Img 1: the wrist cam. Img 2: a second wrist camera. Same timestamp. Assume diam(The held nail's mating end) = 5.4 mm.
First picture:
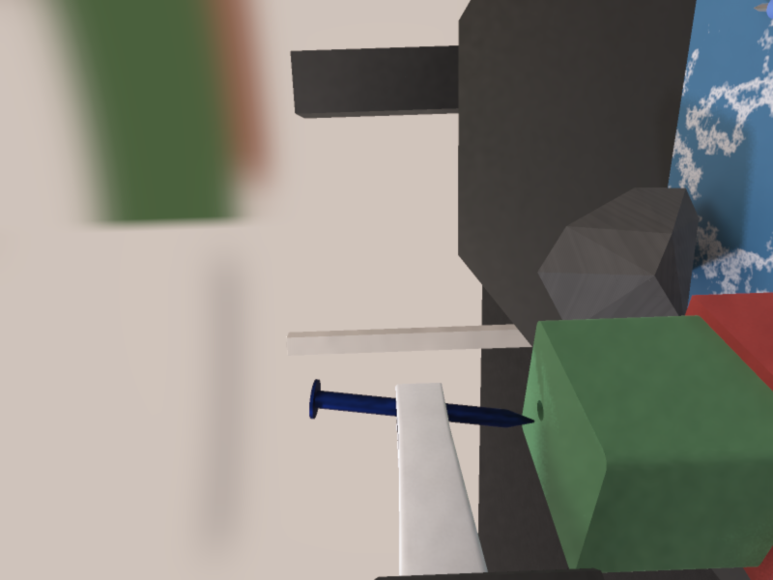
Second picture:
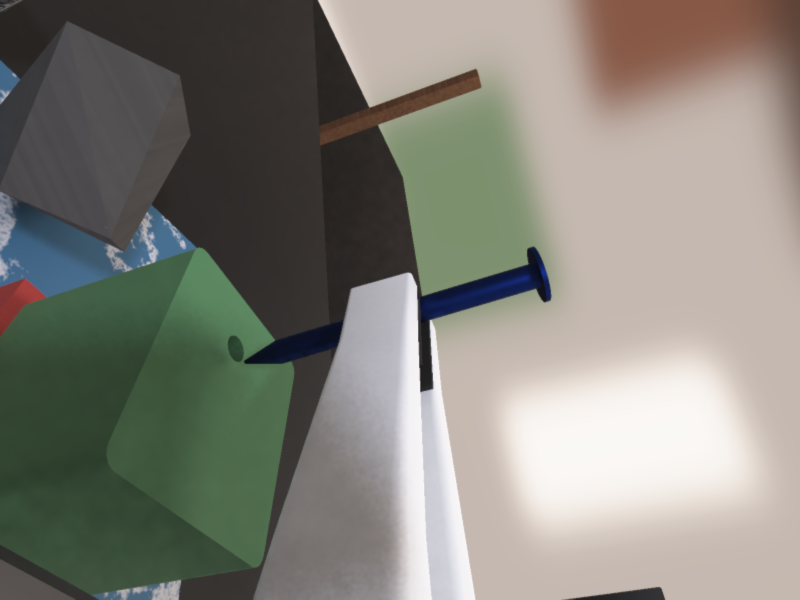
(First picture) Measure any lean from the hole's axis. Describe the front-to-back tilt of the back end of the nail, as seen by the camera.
Leaning away from the camera

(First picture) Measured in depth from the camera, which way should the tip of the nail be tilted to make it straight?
Away from the camera
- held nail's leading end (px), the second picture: (244, 362)
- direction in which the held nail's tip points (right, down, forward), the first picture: [0.99, 0.09, -0.06]
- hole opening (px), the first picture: (540, 410)
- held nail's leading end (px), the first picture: (534, 421)
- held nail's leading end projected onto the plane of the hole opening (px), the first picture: (544, 420)
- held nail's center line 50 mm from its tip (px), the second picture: (466, 296)

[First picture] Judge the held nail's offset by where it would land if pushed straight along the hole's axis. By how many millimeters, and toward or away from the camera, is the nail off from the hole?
3 mm toward the camera.

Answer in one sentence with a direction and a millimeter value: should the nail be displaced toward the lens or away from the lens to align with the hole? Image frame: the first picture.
It should be displaced 3 mm away from the lens.
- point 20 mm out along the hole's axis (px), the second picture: (316, 326)

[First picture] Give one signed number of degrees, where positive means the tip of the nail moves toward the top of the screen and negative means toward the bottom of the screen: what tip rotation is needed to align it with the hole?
8

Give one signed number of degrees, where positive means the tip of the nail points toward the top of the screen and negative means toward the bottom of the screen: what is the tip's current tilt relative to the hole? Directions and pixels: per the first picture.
-8
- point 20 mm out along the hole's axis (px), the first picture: (474, 412)
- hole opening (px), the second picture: (235, 348)

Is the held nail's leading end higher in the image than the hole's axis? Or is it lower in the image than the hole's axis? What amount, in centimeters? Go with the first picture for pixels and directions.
lower, 0.3 cm

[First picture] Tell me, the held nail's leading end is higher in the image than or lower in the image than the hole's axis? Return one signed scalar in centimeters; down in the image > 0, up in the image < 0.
0.3
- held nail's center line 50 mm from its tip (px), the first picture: (366, 404)
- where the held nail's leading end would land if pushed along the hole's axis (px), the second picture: (232, 365)

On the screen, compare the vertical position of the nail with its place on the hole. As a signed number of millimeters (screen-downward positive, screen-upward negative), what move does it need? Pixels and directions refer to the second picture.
-3 mm

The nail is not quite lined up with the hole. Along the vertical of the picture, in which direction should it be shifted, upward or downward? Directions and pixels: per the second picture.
Upward

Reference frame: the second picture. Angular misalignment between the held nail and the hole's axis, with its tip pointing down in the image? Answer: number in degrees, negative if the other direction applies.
1
